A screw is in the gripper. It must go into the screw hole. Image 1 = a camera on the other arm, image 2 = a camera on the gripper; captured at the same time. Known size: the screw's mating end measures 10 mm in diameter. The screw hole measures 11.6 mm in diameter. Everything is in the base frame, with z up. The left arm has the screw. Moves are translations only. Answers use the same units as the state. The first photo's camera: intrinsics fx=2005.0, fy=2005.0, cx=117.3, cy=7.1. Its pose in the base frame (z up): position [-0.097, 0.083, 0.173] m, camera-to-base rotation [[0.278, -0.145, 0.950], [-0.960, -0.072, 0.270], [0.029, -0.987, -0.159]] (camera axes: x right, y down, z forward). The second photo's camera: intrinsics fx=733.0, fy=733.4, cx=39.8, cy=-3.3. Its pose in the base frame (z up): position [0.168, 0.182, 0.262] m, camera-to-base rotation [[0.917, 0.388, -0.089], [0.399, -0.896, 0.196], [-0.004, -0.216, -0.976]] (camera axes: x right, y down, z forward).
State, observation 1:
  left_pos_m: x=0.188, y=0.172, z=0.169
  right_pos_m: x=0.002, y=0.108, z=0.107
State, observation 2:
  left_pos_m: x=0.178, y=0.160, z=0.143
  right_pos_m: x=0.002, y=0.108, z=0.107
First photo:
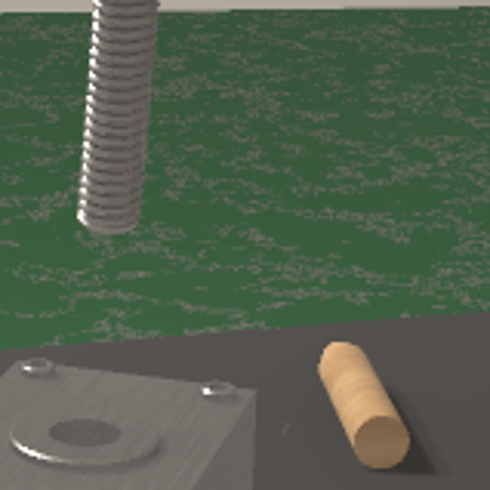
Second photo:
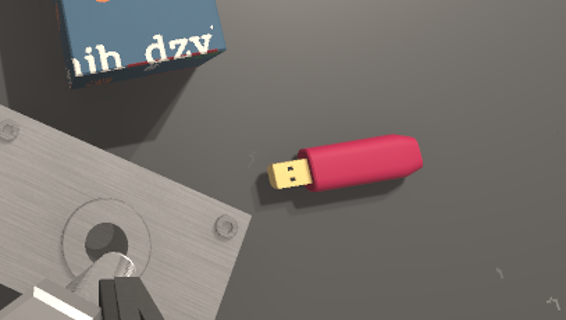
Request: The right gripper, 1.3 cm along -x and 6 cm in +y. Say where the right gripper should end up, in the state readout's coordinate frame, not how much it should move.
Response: x=-0.011, y=0.168, z=0.107
